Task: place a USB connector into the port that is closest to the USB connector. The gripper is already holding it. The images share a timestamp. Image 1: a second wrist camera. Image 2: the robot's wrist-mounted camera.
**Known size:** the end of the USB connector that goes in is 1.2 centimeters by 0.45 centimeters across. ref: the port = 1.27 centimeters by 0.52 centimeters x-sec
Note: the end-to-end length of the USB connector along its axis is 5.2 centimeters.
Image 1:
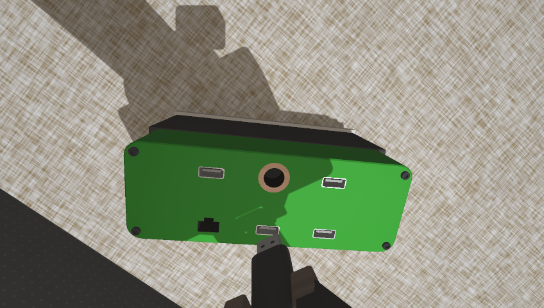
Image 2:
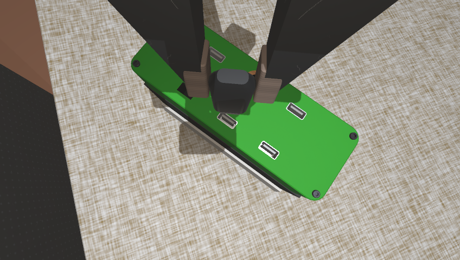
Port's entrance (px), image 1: (267, 230)
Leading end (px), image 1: (268, 240)
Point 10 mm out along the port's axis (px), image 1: (268, 240)
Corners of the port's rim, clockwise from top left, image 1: (257, 225), (278, 227), (277, 234), (256, 233)
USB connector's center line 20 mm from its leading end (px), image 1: (271, 267)
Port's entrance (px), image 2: (227, 120)
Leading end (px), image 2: (229, 110)
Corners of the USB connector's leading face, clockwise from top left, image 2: (220, 105), (240, 107), (239, 115), (219, 113)
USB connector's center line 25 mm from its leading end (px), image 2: (231, 98)
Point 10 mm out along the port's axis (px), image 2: (227, 116)
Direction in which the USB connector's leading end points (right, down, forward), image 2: [-0.02, 0.15, 0.99]
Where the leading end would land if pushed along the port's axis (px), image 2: (229, 115)
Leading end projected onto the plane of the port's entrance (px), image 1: (267, 225)
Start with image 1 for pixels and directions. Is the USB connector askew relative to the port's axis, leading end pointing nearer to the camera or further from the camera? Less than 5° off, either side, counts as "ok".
ok
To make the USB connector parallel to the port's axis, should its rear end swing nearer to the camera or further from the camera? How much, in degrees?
0°
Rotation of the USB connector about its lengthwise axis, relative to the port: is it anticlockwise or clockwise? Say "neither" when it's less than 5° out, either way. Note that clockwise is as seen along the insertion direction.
Anticlockwise
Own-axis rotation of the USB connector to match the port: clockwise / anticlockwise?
Clockwise
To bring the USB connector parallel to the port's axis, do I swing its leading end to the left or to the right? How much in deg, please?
0°
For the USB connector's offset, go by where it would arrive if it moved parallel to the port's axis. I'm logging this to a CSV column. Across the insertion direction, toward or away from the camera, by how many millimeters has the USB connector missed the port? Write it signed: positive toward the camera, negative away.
3.3
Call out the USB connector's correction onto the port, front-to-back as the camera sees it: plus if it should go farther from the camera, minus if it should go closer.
+3.3 mm
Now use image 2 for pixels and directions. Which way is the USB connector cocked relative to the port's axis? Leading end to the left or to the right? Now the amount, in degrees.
0°
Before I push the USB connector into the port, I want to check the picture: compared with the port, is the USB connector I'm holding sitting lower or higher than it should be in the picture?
higher
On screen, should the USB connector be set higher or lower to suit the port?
lower
